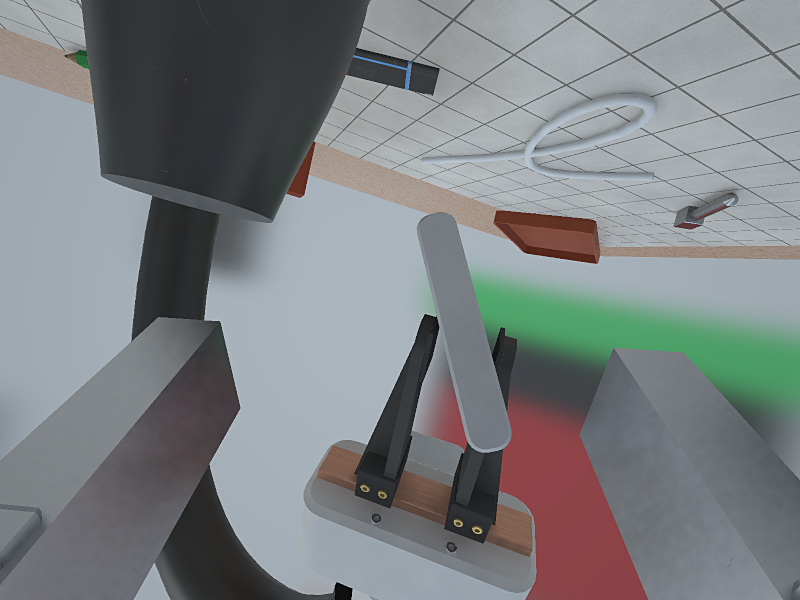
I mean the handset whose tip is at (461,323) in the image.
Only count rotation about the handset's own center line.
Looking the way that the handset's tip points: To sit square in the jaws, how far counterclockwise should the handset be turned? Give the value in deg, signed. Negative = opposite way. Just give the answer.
+29
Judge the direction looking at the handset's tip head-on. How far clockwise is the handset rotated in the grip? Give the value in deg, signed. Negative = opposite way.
-29
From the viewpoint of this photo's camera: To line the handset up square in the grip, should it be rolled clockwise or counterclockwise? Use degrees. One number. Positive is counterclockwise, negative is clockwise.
-29
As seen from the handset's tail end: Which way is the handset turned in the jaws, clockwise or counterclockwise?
Clockwise
